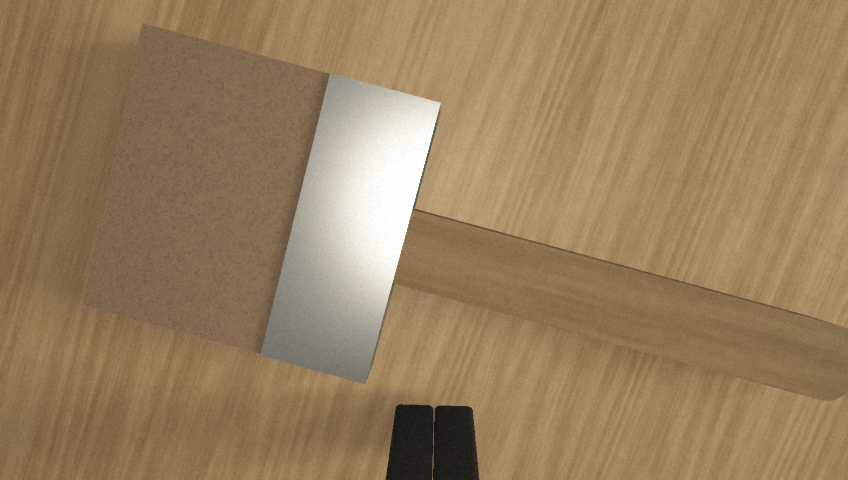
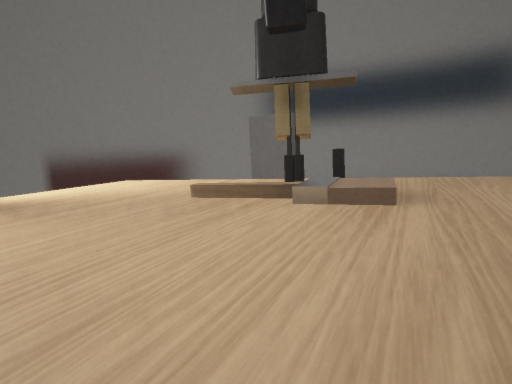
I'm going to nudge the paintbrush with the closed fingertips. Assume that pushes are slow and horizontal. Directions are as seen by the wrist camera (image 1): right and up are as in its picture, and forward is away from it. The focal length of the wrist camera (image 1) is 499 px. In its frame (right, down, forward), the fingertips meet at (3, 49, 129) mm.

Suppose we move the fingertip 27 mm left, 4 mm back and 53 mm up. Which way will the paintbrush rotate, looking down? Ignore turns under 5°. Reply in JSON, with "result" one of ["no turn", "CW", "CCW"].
{"result": "CW"}

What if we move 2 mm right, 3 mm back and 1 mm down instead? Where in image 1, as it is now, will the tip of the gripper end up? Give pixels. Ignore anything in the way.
(442, 438)
